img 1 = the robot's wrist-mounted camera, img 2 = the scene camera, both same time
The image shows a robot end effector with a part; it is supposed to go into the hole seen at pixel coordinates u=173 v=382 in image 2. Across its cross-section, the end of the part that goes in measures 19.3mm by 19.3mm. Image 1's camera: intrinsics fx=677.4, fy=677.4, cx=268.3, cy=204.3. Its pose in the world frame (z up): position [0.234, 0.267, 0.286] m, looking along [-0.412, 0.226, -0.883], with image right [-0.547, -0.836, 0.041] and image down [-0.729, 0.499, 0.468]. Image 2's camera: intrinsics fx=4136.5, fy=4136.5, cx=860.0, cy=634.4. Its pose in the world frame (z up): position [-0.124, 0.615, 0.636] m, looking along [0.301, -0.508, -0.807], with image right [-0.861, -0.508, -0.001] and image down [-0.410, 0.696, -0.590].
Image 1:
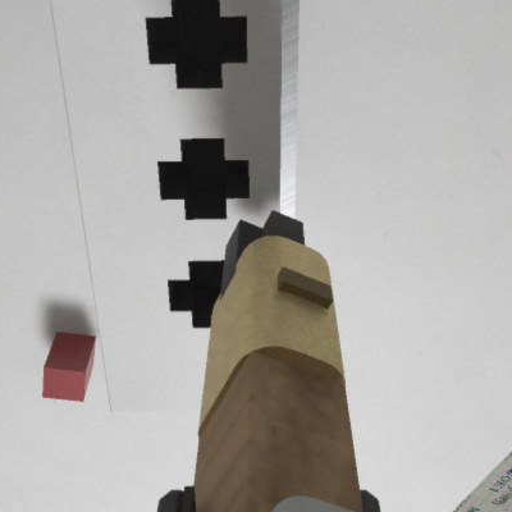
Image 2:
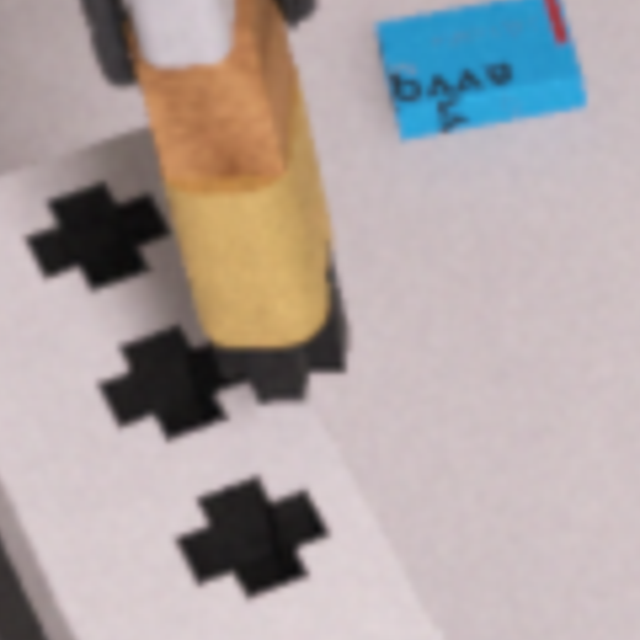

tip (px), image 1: (269, 246)
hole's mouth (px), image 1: (204, 180)
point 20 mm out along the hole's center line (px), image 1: (200, 220)
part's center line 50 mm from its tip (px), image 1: (270, 397)
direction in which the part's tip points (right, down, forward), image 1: [0.00, -0.47, 0.88]
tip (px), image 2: (286, 356)
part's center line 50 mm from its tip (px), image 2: (233, 137)
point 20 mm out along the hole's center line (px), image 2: (155, 298)
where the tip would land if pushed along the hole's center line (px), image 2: (294, 402)
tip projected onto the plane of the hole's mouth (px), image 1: (268, 223)
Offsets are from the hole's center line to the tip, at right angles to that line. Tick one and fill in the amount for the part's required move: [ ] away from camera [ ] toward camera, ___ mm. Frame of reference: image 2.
Away from camera, 9 mm
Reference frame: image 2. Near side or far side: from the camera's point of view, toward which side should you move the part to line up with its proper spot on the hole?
Far side
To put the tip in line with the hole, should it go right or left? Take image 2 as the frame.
left
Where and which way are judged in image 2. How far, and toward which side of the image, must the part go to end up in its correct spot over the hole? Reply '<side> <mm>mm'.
left 18mm
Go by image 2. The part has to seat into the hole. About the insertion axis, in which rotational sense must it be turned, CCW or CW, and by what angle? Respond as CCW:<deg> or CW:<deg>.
CCW:25
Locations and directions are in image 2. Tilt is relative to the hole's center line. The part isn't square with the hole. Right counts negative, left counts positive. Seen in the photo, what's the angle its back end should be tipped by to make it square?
-2°
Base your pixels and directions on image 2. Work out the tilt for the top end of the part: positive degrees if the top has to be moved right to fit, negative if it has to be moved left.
+2°
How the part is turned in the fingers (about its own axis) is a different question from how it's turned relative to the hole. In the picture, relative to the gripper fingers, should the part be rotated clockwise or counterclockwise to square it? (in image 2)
It should be rotated counterclockwise.
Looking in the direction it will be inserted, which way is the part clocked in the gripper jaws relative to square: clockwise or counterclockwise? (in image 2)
Clockwise
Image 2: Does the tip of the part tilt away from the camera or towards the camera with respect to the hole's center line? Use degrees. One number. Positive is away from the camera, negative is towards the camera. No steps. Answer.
1
